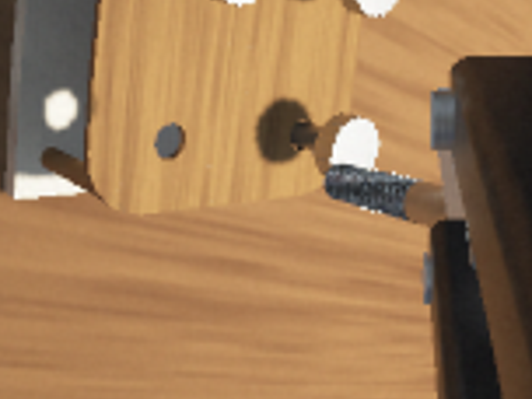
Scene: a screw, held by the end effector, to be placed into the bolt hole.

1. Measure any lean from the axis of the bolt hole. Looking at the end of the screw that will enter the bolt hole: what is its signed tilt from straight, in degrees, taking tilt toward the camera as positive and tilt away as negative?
-17°

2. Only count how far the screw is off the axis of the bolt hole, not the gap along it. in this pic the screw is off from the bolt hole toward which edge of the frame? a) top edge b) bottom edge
a

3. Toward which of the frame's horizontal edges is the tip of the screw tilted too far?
Toward the bottom edge

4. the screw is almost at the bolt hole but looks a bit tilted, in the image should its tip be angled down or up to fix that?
its tip should be angled up.

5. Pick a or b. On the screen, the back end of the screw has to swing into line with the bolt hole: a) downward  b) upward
a
